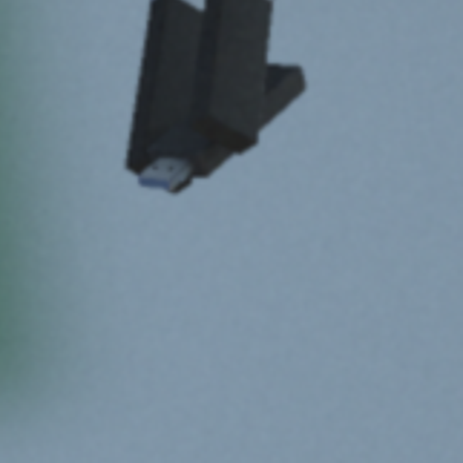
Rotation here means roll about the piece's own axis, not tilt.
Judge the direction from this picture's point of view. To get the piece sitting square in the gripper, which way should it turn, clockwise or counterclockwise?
counterclockwise
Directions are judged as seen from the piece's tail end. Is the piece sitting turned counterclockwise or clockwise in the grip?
counterclockwise
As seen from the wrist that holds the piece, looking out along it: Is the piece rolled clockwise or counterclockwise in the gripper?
counterclockwise
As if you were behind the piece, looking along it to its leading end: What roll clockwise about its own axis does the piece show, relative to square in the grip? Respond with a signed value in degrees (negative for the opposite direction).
-28
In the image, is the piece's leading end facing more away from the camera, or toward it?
toward
